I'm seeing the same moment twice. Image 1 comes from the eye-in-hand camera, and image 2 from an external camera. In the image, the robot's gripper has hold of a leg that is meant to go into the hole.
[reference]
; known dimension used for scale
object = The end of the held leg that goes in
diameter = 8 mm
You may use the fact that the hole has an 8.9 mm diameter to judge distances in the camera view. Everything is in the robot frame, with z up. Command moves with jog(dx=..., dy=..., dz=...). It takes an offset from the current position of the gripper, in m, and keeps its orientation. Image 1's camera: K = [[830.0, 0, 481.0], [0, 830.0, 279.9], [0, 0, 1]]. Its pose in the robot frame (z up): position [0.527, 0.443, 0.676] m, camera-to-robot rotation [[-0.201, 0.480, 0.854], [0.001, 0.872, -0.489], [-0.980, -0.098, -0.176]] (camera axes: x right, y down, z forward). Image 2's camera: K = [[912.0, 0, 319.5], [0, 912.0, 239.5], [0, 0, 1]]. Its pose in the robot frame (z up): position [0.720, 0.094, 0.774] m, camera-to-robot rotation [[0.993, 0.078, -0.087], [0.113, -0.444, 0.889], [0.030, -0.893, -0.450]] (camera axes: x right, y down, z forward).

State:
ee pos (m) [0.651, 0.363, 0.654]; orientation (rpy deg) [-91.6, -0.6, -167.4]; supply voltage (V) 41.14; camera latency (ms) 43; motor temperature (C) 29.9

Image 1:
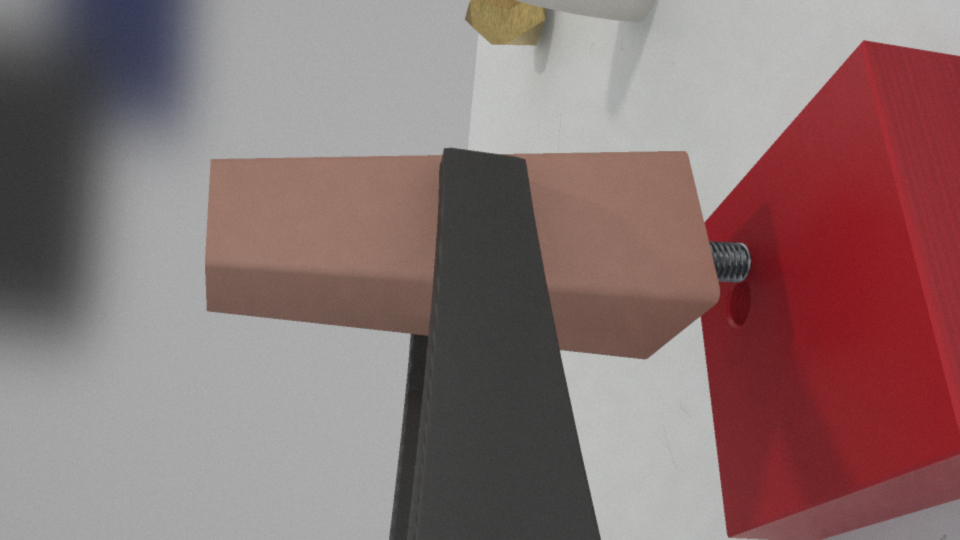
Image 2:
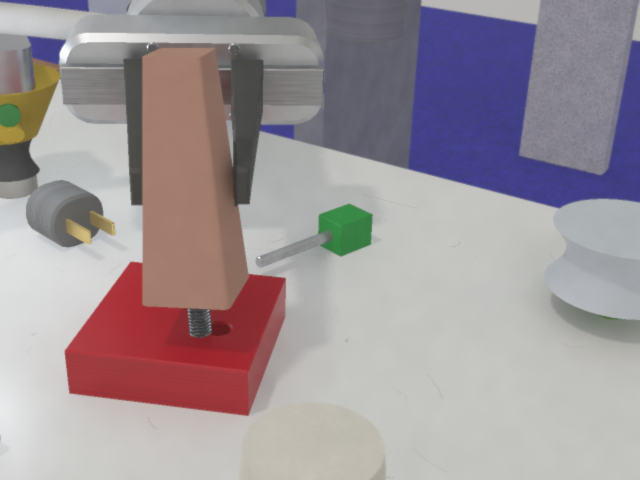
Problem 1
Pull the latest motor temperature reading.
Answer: 29.9 C
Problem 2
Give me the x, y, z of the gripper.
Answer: [0.651, 0.363, 0.654]
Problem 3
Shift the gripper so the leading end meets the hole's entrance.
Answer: jog(dx=0.005, dy=0.006, dz=-0.001)
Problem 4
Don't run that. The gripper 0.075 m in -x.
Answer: jog(dx=-0.075, dy=0.000, dz=0.000)
